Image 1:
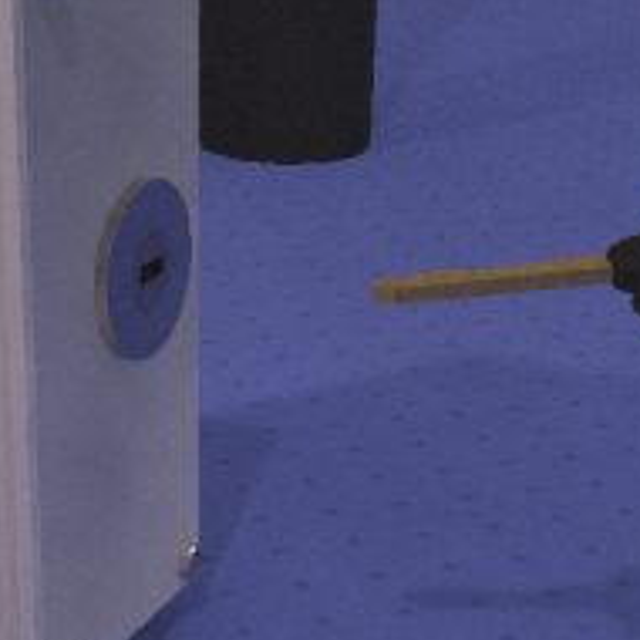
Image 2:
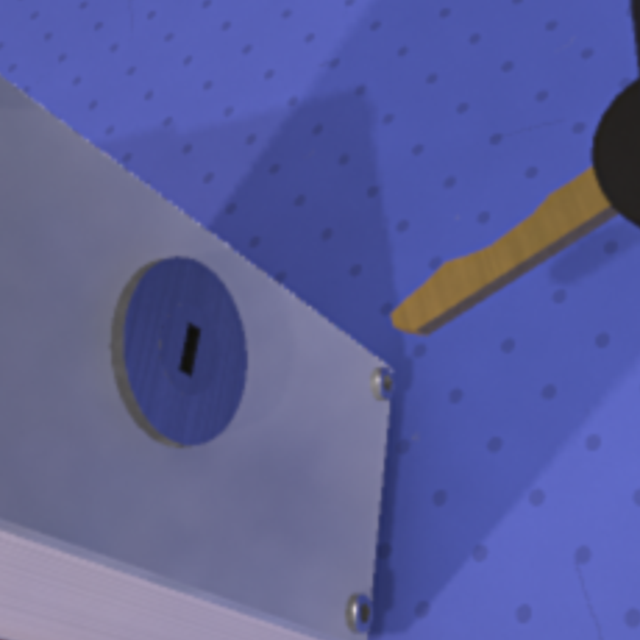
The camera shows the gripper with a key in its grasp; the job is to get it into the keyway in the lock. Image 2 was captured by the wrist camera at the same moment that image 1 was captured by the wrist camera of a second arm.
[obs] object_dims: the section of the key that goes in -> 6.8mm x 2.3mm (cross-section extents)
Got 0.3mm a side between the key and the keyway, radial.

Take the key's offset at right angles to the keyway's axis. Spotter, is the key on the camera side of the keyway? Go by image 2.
Yes
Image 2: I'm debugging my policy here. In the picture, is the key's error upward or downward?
Downward
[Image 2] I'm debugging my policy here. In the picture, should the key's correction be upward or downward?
Upward
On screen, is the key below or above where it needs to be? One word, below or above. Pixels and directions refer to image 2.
below
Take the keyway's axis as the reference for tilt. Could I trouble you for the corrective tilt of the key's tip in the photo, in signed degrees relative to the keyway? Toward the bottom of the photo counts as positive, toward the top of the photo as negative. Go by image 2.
-21°
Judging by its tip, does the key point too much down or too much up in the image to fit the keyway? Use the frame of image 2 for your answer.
down
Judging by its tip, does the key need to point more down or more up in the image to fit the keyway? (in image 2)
up
